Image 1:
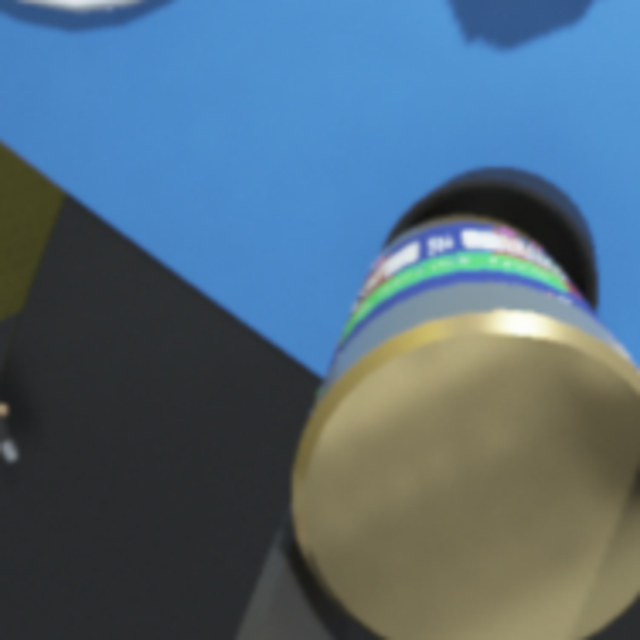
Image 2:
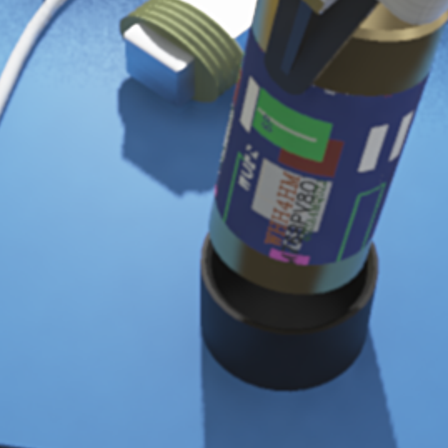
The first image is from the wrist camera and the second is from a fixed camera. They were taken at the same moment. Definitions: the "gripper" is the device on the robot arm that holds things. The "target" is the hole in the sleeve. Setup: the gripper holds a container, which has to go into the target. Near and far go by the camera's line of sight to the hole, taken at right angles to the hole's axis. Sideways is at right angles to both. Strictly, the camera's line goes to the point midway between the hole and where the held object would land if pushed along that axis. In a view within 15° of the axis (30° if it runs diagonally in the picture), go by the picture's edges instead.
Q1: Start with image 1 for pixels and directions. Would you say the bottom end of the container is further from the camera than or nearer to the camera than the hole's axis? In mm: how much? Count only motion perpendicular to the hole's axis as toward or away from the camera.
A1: 5 mm further
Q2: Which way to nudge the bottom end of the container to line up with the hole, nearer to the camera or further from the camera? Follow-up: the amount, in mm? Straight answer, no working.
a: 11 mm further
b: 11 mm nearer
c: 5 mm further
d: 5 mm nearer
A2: d
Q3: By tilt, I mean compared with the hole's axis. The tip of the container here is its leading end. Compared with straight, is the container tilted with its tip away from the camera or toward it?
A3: It's tilted with its tip away from the camera.
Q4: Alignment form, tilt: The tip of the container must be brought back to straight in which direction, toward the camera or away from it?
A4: The tip must be brought back 6.3° toward the camera.
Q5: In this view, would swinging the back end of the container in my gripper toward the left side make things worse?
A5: No
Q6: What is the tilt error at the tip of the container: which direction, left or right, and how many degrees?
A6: Left, 8.2°
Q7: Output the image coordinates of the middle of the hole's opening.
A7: (485, 291)
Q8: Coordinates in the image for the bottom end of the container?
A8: (462, 320)
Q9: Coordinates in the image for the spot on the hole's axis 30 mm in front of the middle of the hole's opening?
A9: (472, 321)
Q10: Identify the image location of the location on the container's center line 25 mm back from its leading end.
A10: (466, 346)
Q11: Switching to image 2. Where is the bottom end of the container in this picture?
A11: (287, 237)
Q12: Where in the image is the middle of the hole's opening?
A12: (290, 260)
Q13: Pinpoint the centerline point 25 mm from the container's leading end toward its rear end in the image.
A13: (301, 185)
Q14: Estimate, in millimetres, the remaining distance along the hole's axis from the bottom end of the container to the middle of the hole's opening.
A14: 19 mm
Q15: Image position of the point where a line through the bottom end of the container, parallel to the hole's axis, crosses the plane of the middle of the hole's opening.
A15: (284, 270)
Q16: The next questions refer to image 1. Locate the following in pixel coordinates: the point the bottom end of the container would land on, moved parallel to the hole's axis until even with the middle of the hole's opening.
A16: (471, 302)
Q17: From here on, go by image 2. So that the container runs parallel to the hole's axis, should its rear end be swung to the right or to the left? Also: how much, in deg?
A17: 7.3° left
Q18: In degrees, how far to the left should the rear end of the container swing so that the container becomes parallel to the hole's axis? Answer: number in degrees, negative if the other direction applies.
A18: 7.3
